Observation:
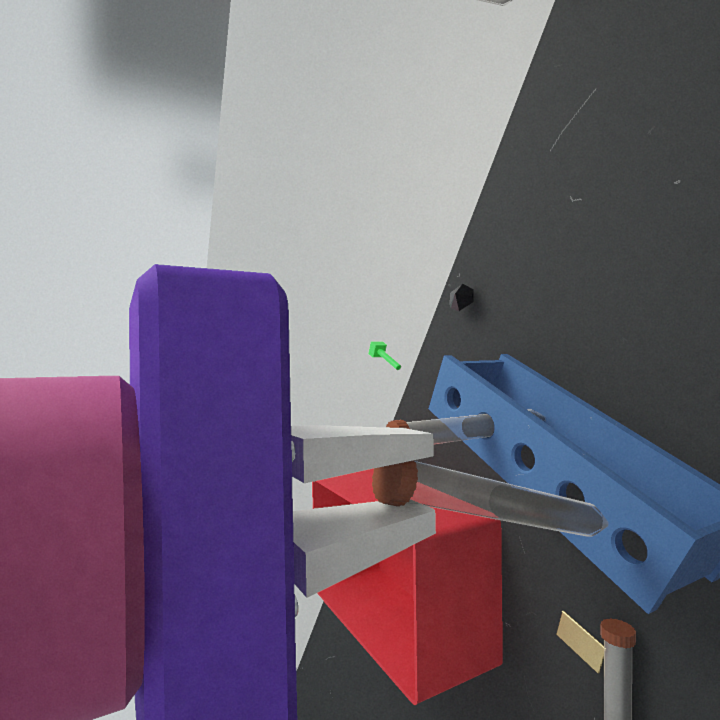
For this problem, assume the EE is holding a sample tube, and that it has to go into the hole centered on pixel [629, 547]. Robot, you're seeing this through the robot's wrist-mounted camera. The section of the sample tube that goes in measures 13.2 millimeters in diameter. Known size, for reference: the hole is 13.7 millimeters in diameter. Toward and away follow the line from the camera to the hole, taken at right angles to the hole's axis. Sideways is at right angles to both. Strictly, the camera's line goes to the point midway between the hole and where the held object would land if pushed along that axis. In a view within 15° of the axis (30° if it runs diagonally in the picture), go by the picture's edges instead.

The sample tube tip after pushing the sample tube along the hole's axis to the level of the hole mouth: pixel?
[614, 520]
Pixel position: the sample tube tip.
[604, 523]
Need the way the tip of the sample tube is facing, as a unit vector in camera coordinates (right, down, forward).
[0.84, 0.29, 0.45]
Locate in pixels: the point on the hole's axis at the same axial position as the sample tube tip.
[619, 550]
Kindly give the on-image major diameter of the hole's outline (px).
39 px
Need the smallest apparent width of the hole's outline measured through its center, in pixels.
27 px
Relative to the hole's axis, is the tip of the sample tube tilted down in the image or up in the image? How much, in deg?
Down, 15°
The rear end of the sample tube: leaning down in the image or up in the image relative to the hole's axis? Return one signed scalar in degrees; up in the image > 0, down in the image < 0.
15
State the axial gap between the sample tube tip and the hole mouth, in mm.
6.9 mm
